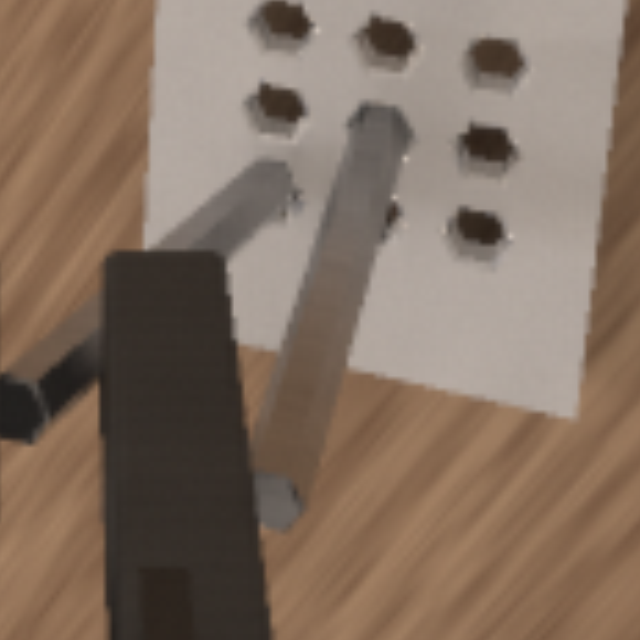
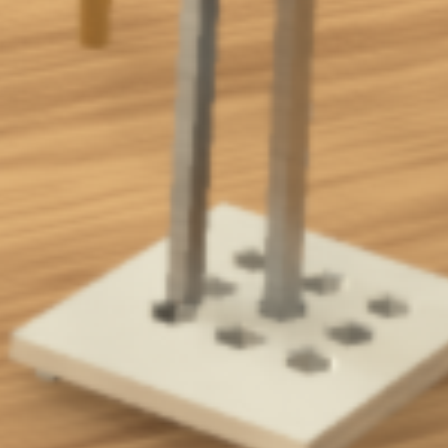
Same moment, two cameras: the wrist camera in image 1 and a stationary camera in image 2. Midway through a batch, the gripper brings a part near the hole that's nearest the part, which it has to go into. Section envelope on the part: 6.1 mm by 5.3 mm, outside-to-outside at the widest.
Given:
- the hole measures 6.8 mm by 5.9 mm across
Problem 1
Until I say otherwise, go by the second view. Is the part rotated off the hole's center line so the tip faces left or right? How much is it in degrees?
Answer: Left, 1.1 deg
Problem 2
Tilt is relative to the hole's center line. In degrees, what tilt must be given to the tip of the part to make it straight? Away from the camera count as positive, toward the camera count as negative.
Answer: +15.8°
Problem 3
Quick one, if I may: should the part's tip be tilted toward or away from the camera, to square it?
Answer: Away
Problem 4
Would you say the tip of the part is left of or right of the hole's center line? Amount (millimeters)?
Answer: Right, 1.4 mm
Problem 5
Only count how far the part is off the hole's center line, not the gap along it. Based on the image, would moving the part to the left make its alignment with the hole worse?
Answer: No
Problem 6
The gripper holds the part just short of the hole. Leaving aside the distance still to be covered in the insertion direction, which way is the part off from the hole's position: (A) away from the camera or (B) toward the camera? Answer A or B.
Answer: A
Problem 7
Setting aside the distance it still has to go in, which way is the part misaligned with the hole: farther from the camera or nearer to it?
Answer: Farther
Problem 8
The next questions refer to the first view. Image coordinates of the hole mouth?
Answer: (270, 196)
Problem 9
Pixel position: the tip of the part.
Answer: (272, 183)
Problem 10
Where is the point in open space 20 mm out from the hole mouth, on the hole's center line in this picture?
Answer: (230, 303)
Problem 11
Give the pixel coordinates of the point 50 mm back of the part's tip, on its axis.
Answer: (92, 342)
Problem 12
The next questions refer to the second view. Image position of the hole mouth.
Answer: (173, 312)
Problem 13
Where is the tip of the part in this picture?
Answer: (184, 301)
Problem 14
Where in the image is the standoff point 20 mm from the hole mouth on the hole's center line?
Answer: (178, 183)
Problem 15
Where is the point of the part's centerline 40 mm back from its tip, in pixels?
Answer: (199, 17)
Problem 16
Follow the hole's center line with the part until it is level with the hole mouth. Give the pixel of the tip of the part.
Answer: (184, 306)
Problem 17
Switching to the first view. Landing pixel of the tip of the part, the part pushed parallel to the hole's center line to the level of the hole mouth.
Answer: (273, 179)
